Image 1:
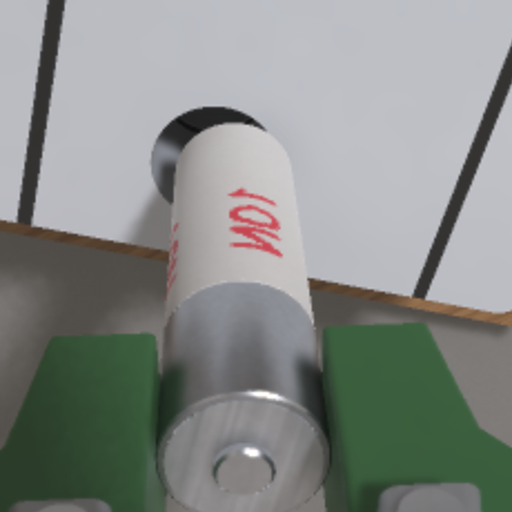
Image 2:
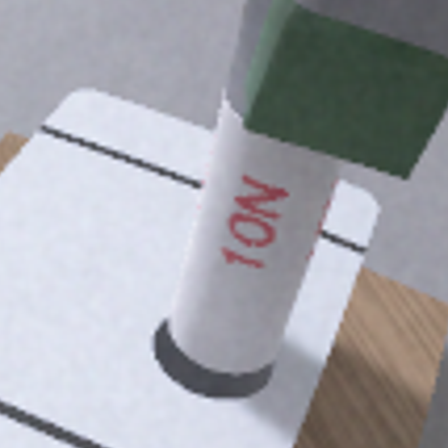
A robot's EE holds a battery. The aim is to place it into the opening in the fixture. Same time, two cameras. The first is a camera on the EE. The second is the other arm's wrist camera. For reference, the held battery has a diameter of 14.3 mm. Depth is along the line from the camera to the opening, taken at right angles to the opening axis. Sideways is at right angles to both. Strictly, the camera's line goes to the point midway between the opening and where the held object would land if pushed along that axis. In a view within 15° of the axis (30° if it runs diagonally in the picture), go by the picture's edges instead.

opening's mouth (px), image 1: [214, 165]
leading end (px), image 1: [233, 175]
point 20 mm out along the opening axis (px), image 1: [214, 250]
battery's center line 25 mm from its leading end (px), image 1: [237, 289]
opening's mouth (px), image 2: [214, 352]
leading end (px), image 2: [223, 333]
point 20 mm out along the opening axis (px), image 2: [251, 229]
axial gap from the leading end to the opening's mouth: 1.3 mm
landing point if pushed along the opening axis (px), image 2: [221, 340]
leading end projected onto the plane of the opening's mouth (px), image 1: [233, 170]
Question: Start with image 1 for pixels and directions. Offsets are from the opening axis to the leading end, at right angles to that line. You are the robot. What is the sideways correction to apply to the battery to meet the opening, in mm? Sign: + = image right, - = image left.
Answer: -2.3 mm
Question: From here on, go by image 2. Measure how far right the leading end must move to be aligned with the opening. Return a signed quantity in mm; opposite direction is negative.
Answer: -0.4
